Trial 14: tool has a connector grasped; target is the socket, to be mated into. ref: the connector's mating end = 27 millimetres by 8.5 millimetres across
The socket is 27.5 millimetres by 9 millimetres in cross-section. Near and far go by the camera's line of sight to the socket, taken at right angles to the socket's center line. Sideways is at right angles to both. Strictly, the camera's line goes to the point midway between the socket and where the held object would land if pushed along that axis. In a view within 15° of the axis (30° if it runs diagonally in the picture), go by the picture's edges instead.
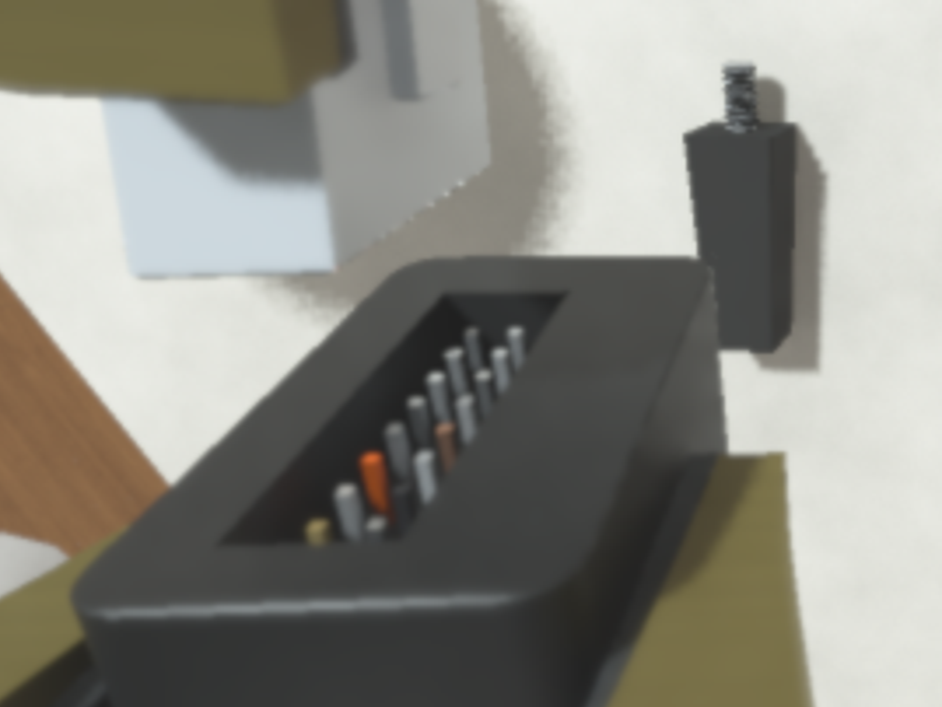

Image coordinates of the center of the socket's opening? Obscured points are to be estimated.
(426, 394)
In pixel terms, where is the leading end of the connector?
(349, 212)
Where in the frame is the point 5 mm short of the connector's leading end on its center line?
(340, 129)
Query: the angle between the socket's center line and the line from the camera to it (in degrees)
61
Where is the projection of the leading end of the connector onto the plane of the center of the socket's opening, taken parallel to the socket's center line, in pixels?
(389, 383)
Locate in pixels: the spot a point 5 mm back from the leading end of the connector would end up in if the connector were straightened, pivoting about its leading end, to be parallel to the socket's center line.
(331, 132)
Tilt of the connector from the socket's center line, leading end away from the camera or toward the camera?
toward
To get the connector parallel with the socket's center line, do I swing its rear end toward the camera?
yes
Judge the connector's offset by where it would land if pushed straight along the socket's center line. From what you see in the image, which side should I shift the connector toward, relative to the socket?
The right
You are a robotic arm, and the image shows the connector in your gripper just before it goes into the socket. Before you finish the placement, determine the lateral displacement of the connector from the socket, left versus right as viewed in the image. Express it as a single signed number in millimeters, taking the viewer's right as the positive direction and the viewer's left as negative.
-2 mm
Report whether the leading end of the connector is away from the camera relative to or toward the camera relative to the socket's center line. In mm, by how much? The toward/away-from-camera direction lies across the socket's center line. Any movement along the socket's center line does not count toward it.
2 mm away
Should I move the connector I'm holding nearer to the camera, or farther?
I should move it nearer.
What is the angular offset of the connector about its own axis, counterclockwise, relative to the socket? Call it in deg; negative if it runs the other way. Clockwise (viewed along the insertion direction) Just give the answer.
7
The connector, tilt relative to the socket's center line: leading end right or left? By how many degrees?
5 deg left
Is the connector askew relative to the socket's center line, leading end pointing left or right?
left
